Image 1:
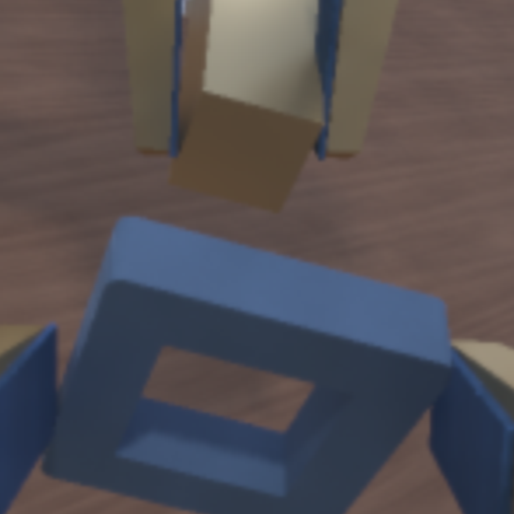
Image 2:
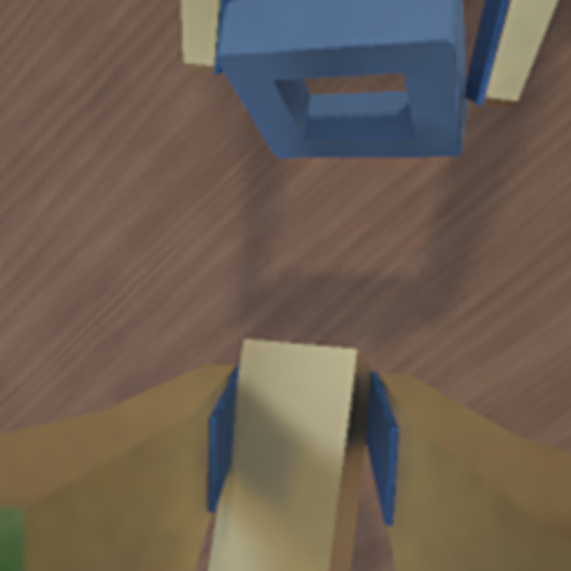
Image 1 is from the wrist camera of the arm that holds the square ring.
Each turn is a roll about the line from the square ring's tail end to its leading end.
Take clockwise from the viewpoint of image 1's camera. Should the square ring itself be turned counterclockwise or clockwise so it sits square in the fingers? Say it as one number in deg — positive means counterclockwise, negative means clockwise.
18
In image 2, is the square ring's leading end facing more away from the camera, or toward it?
Toward
